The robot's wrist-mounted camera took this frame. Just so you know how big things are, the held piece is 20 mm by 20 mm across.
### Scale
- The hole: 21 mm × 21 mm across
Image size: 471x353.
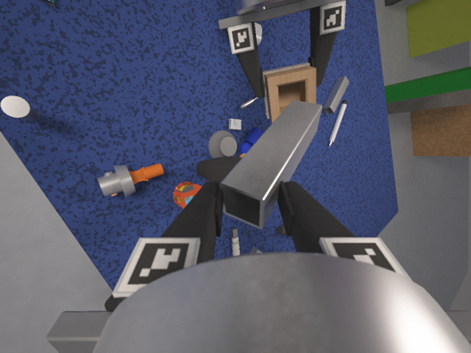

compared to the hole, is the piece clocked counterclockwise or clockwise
clockwise
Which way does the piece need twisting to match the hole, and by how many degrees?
Counterclockwise, 11°
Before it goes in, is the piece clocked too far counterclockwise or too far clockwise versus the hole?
clockwise
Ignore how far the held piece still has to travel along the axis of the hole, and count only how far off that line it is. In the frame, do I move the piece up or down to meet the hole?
up
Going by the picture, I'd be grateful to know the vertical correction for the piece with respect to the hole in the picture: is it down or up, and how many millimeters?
Up, 6 mm
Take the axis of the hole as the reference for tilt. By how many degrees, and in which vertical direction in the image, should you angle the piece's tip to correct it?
11° down
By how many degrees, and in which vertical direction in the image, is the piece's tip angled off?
11° up
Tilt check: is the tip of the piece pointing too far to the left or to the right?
right
